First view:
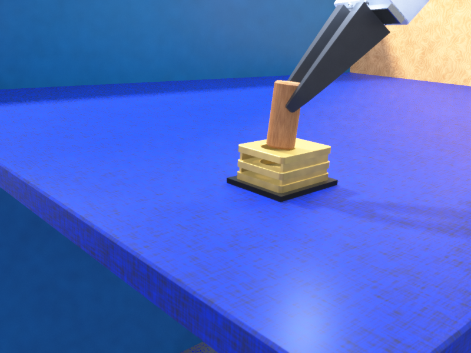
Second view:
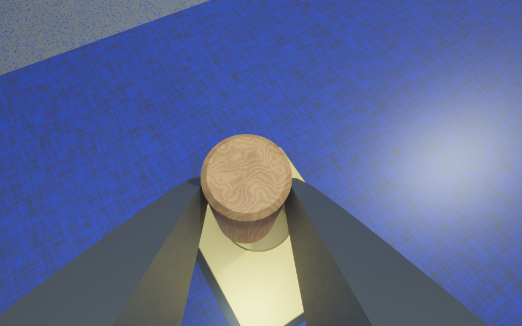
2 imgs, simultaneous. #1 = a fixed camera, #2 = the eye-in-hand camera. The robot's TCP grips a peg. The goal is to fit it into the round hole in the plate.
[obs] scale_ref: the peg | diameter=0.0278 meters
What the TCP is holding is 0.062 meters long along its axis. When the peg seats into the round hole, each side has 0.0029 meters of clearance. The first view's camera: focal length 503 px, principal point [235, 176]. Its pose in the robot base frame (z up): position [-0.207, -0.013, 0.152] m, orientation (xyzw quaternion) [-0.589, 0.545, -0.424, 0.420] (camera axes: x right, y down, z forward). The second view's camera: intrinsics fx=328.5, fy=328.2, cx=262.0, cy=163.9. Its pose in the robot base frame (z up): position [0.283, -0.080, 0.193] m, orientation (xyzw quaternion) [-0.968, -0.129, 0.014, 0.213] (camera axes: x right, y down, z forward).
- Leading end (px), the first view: [280, 146]
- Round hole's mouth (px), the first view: [278, 146]
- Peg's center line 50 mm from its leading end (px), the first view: [287, 95]
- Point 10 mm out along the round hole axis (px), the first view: [278, 136]
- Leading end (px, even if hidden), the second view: [246, 214]
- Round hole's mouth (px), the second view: [258, 214]
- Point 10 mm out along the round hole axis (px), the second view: [258, 208]
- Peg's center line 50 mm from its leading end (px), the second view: [246, 185]
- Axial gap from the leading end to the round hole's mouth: 1.2 mm
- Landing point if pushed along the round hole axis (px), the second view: [246, 215]
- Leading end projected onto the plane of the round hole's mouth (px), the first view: [280, 148]
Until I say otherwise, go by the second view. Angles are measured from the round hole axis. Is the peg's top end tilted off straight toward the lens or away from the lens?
Toward the lens, 5 degrees.
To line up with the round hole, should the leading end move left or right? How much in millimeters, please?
Right, 5.8 mm
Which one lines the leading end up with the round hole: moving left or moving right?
Right
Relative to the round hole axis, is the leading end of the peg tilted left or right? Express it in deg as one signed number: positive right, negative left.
-1
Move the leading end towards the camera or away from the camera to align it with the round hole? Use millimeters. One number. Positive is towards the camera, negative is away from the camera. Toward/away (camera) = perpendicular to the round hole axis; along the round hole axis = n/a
-0.2
